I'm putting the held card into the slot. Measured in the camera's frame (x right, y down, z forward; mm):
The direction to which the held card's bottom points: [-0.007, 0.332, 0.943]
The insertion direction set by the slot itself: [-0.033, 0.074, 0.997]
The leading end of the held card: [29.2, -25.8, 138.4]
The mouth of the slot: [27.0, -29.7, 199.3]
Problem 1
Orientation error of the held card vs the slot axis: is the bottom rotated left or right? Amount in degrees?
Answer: Right, 1°
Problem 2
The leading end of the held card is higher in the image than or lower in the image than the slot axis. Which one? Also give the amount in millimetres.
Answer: Lower, 8.3 mm
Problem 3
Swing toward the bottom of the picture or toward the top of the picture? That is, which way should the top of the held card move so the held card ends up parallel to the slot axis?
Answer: Down
